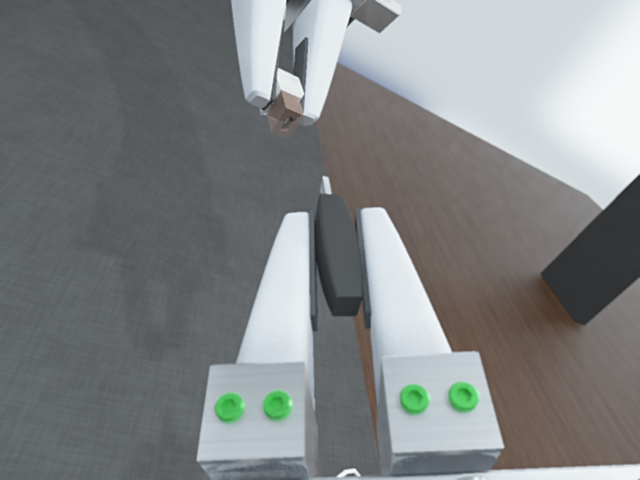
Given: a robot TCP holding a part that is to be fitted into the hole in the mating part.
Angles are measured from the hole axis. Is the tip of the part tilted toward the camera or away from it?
away
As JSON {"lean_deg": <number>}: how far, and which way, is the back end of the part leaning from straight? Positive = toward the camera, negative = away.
{"lean_deg": 5}
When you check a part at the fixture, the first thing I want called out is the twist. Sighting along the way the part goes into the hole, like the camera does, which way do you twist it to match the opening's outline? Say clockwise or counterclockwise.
clockwise
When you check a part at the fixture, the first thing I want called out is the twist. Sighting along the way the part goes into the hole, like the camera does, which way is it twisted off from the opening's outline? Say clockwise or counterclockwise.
counterclockwise
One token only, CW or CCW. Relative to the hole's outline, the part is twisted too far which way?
CCW
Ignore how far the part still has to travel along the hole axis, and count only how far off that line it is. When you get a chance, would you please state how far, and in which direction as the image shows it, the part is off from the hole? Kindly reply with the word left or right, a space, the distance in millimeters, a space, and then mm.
right 6.0 mm
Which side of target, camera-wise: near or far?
Far.
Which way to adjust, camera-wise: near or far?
Near.
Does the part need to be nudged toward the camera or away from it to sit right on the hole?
Toward it
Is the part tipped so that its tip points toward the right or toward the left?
Its tip points toward the right.
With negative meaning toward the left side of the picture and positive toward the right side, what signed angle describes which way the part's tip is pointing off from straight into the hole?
+5°
